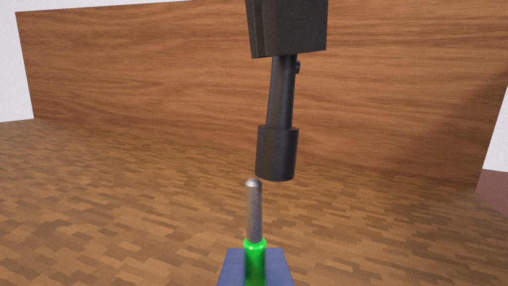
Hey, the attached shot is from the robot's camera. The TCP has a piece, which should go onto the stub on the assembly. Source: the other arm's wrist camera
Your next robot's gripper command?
Tilt the piece's rear end 5° left and 4° towards the camera, pivoting on its leading end. Move the piece 6.4 mm left and 1.9 mm towards the camera. Then slide it straight on.
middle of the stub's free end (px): [253, 179]
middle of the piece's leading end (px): [274, 175]
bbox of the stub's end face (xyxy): [248, 177, 259, 181]
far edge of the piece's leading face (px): [273, 169]
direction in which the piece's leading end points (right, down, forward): [-0.07, 0.98, 0.19]
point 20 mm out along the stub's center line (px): [252, 115]
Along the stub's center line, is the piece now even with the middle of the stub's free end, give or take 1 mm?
yes
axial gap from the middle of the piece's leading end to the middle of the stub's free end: 0.8 mm
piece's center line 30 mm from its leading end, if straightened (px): [275, 77]
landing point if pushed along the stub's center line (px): [274, 177]
